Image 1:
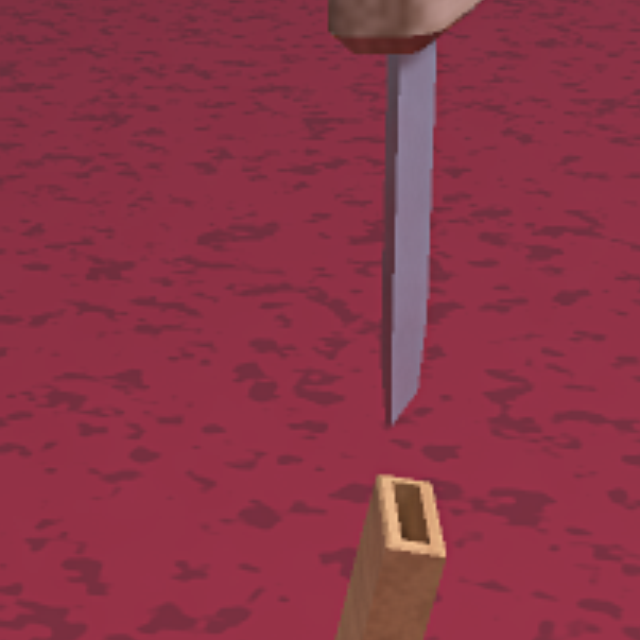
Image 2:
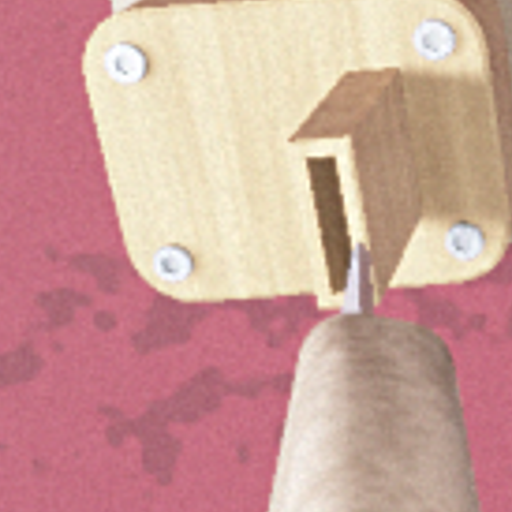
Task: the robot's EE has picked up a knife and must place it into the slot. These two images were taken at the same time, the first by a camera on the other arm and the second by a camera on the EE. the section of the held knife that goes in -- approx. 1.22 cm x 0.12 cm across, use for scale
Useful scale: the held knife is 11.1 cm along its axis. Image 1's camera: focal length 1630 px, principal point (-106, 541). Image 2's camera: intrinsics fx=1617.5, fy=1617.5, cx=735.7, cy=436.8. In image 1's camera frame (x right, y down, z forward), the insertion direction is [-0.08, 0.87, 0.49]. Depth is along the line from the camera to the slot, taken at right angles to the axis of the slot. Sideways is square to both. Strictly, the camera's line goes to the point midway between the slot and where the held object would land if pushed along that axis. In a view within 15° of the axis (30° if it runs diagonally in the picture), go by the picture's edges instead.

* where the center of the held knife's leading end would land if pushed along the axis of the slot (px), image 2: (370, 250)
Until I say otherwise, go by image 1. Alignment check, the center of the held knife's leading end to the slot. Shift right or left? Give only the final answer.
right
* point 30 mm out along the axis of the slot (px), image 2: (259, 343)
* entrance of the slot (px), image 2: (333, 226)
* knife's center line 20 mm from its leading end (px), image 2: (351, 366)
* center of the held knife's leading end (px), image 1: (401, 407)
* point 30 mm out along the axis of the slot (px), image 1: (482, 244)
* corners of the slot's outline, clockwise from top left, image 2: (304, 157), (335, 155), (360, 292), (331, 294)
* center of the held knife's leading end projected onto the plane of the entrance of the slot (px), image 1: (379, 495)
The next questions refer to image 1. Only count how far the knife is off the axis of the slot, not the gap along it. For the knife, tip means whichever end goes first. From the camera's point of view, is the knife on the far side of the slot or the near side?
The far side
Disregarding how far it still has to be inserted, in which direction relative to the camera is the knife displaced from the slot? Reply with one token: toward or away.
away
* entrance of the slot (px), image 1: (410, 511)
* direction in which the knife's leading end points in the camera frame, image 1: [0.12, 0.88, 0.46]
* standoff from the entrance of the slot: 10.6 mm
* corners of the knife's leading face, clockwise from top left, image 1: (412, 391), (417, 391), (391, 425), (385, 424)
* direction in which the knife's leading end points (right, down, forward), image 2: [-0.22, -0.40, 0.89]
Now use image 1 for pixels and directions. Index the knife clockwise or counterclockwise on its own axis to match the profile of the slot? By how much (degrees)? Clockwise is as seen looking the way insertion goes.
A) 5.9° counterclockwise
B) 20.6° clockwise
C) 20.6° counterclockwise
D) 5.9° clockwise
C
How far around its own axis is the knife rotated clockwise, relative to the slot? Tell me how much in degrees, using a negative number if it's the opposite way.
20.6
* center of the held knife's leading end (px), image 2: (349, 287)
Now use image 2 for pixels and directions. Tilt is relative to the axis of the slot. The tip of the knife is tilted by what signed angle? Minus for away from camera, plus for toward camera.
-7.5°
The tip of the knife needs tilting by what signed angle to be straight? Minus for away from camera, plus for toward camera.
+7.5°
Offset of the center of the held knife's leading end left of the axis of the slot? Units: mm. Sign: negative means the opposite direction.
-4.1
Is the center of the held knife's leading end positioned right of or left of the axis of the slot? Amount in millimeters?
4.1 mm right
